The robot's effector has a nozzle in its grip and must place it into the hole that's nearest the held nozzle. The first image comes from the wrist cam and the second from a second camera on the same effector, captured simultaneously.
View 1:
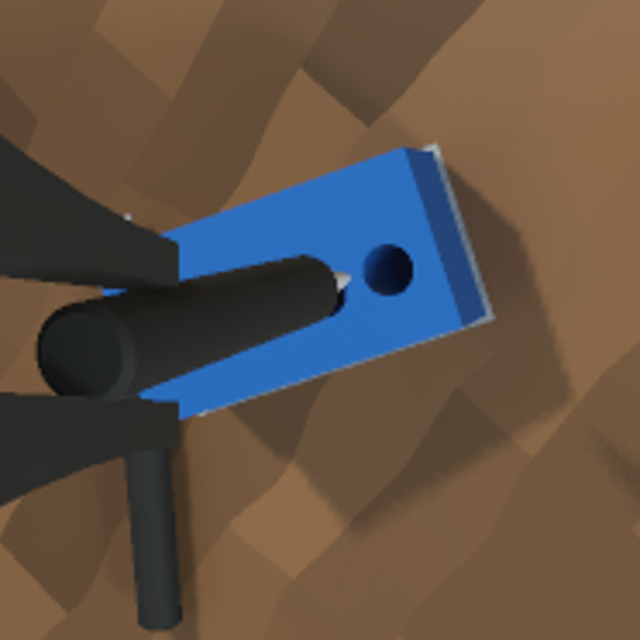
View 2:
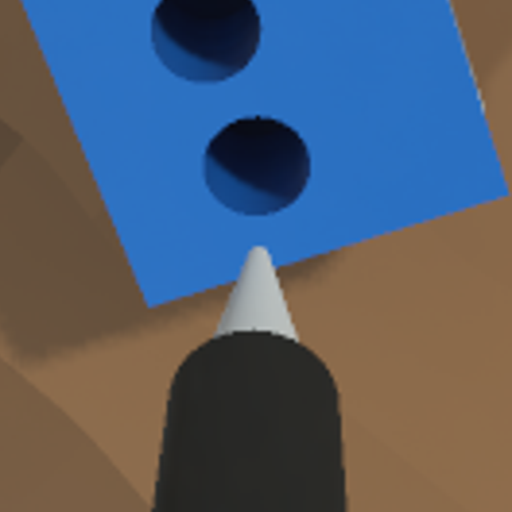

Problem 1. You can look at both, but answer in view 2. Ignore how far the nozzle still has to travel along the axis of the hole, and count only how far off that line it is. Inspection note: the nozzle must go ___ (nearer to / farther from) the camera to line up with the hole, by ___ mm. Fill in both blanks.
Farther from, 1.5 mm
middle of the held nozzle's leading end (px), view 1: (345, 277)
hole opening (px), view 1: (388, 270)
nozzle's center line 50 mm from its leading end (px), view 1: (249, 306)
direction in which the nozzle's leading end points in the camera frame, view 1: [0.17, -0.19, 0.97]
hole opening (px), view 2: (256, 166)
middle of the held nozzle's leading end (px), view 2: (258, 255)
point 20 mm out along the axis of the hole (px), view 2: (258, 249)
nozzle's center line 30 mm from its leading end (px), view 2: (251, 451)
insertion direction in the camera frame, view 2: [0.13, -0.39, 0.91]
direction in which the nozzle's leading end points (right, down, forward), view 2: [0.15, -0.39, 0.91]
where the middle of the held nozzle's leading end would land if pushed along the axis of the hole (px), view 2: (256, 151)
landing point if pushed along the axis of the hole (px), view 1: (380, 270)
